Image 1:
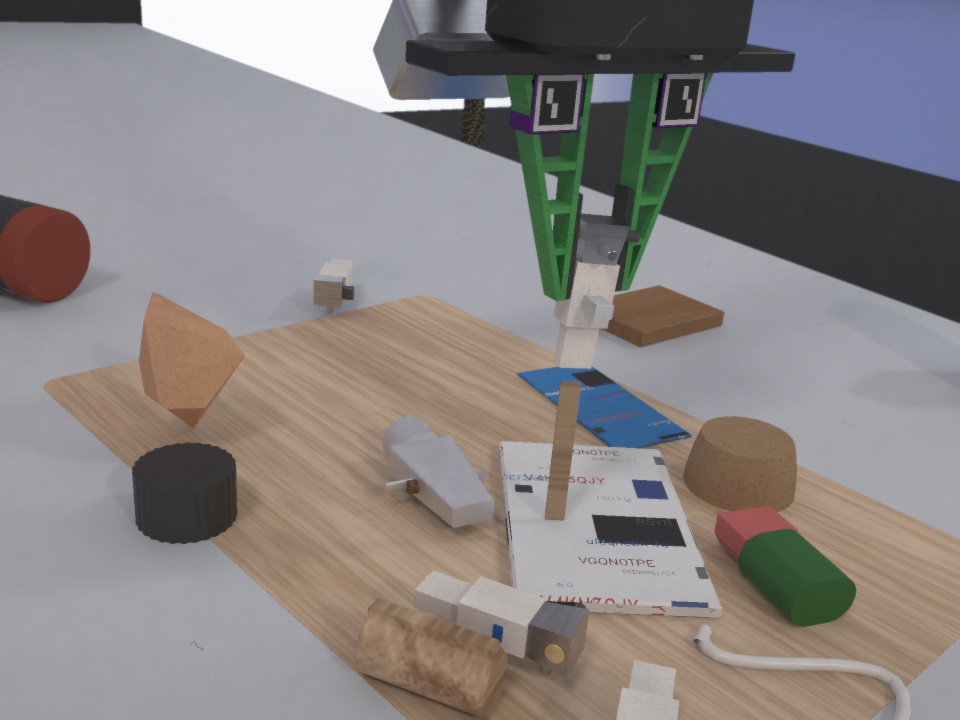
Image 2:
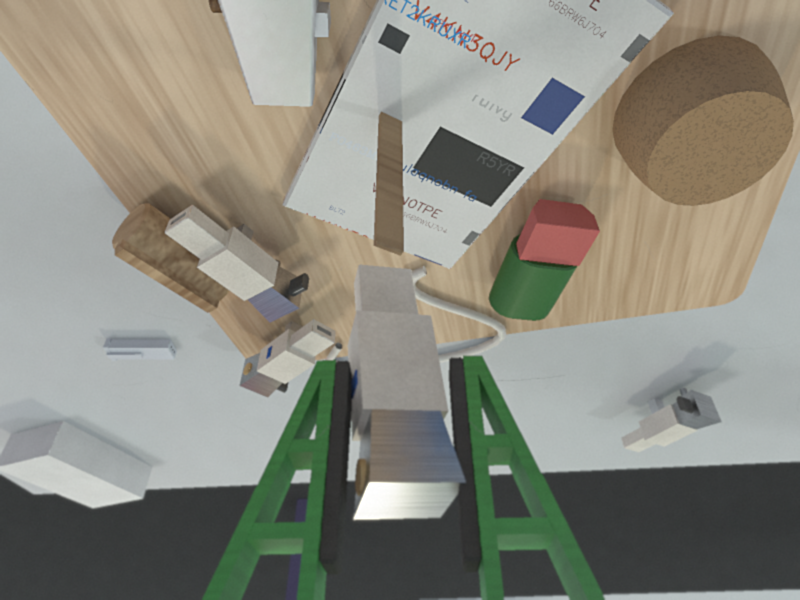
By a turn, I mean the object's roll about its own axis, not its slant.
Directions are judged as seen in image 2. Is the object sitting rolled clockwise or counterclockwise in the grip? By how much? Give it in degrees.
clockwise, 16 degrees
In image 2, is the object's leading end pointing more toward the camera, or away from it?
away
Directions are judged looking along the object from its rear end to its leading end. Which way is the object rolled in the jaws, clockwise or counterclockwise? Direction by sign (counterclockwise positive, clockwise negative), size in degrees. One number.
-16
